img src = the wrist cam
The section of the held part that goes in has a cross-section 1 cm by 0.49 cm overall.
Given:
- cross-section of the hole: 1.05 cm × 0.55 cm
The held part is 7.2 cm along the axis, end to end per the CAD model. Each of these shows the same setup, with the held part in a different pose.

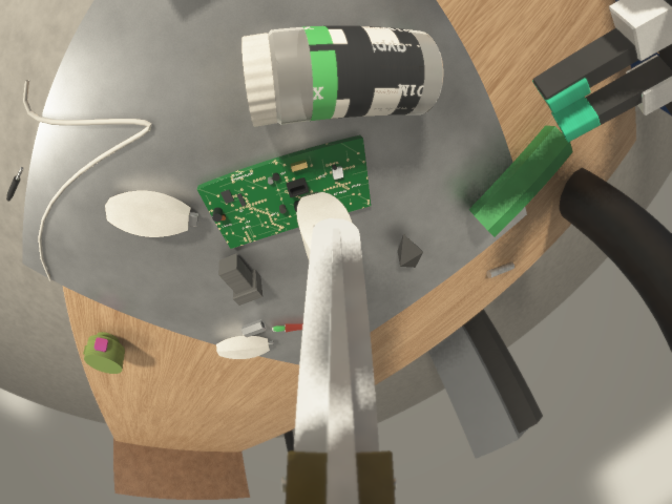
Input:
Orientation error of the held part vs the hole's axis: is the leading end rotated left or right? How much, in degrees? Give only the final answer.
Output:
left, 1°
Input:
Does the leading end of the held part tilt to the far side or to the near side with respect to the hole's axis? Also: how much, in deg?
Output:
far side, 1°
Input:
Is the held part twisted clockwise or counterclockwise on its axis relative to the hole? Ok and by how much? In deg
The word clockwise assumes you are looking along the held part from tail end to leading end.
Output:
clockwise, 3°

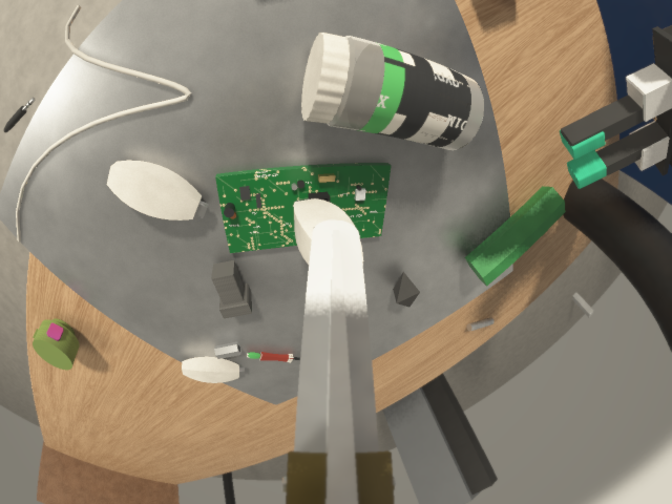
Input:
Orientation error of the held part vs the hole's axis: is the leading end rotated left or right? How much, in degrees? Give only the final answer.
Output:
left, 8°
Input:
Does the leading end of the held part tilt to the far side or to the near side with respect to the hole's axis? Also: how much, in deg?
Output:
near side, 4°
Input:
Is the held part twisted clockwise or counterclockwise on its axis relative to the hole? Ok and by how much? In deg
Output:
0°
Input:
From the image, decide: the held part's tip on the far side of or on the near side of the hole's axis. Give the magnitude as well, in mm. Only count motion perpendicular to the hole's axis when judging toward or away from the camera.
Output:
near side, 5.4 mm

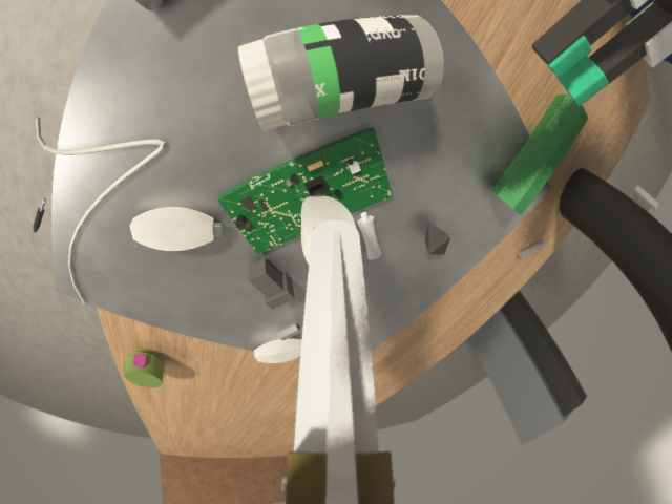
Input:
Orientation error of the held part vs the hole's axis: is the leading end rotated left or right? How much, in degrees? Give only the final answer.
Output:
0°
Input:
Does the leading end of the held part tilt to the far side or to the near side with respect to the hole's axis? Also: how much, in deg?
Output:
far side, 3°
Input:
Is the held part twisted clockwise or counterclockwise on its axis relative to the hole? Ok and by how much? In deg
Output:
clockwise, 24°
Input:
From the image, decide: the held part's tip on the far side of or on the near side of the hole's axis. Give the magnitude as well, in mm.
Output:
far side, 0.3 mm

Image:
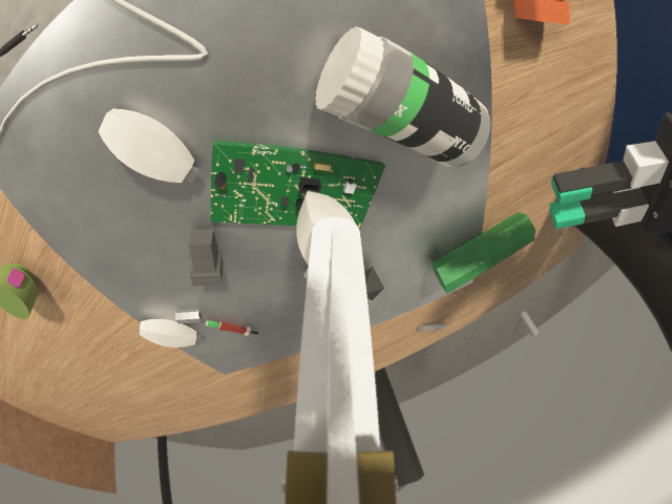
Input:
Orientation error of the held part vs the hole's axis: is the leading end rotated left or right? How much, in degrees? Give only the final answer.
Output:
0°
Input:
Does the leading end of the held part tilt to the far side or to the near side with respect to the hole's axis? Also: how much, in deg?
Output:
0°
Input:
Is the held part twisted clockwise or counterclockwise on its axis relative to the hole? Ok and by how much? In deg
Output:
clockwise, 7°
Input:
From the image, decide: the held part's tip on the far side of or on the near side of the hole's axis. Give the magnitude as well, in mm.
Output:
0.0 mm

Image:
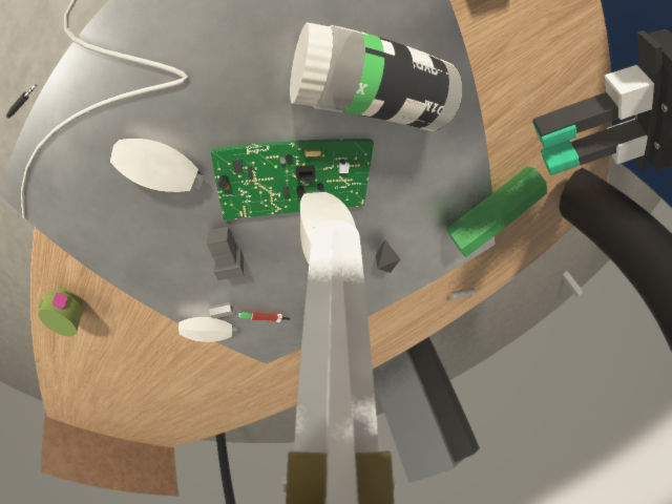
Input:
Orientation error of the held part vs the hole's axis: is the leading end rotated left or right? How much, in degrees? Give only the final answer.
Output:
0°
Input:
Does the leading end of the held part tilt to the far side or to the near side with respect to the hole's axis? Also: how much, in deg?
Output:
0°
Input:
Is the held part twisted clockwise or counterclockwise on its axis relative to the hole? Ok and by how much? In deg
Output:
0°
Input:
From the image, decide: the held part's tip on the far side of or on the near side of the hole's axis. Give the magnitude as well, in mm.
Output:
0.0 mm
